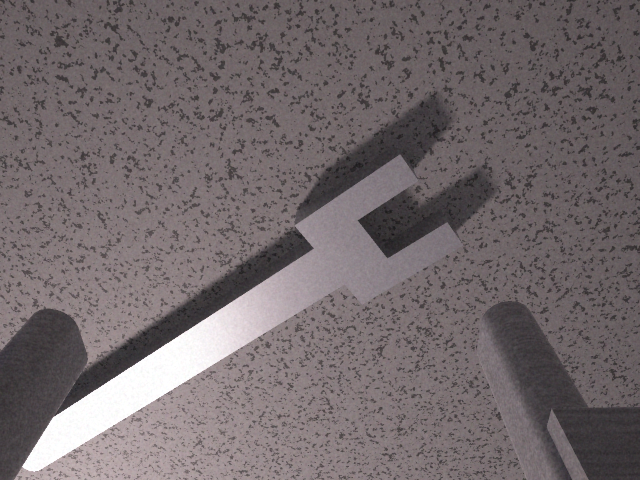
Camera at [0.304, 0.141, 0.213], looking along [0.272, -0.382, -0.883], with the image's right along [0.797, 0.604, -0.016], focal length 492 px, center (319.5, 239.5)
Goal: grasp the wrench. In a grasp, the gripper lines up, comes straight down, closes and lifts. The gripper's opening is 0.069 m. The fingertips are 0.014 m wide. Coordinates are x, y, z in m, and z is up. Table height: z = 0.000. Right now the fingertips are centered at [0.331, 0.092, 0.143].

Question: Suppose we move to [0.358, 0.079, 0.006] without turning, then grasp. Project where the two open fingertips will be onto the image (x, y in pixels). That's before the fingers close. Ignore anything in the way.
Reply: [264, 187] and [418, 183]

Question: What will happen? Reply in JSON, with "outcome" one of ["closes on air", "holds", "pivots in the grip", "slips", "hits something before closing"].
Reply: {"outcome": "pivots in the grip"}

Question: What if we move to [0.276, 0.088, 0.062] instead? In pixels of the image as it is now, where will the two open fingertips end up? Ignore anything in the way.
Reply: [30, 78] and [261, 71]

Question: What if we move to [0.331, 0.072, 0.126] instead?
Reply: [83, 341] and [390, 336]
